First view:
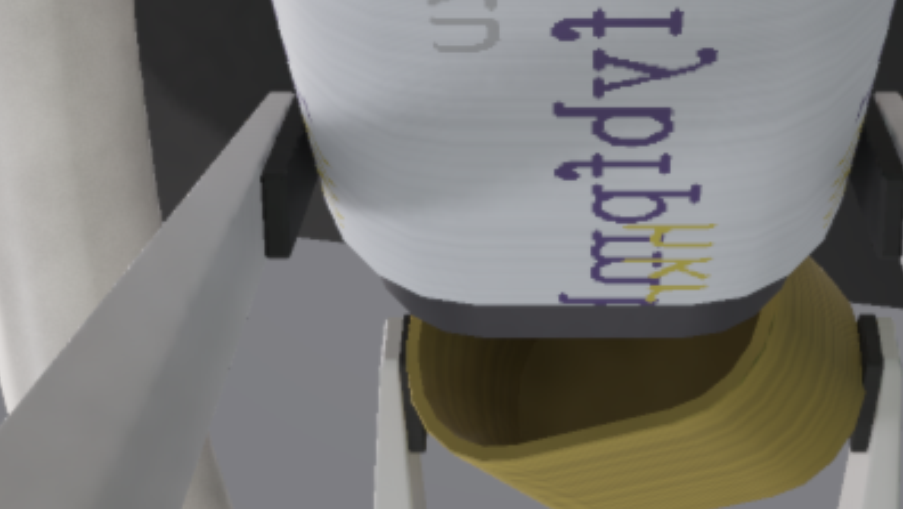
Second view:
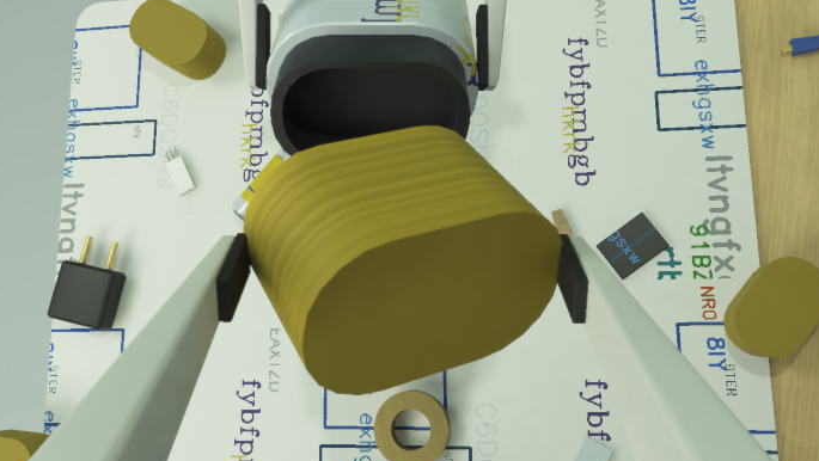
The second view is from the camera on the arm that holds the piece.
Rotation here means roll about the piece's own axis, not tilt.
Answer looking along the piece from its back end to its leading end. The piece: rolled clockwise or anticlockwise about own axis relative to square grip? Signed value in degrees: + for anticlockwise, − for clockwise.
-4
